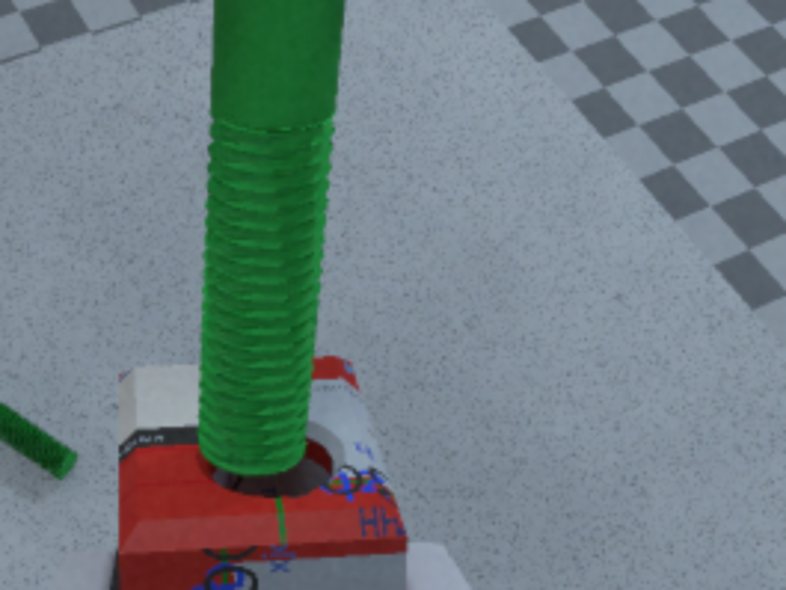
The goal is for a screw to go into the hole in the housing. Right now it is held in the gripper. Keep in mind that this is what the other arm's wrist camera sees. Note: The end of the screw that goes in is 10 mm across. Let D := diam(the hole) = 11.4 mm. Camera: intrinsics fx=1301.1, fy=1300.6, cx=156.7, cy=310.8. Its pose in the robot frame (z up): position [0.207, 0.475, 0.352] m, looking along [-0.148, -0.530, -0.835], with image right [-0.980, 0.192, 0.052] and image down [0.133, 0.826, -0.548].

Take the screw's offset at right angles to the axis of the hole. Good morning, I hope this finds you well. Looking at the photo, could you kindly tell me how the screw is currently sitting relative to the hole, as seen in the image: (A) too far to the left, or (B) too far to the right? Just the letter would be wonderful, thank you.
A
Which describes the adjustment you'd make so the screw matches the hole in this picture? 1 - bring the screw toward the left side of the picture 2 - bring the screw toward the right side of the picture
2
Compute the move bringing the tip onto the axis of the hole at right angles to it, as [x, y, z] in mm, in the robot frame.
[-2.0, -0.6, -0.4]
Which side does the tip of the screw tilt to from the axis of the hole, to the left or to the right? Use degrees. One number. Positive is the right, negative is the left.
-4
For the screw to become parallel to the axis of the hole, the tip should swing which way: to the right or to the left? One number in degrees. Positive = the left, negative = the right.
-4
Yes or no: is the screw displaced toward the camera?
Yes
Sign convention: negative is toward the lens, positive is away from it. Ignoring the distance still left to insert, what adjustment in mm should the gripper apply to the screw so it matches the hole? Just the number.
1.2
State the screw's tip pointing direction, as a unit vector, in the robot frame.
[0.05, 0.43, -0.90]
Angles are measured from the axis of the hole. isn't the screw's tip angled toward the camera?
no
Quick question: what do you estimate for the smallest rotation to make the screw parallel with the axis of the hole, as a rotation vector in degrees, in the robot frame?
[4, 3, 1]
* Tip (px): [251, 445]
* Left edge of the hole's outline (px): [208, 454]
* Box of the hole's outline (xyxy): [208, 420, 333, 490]
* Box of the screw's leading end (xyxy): [198, 414, 304, 478]
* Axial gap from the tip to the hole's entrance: 1.7 mm
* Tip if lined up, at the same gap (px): [270, 438]
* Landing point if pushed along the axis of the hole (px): [251, 461]
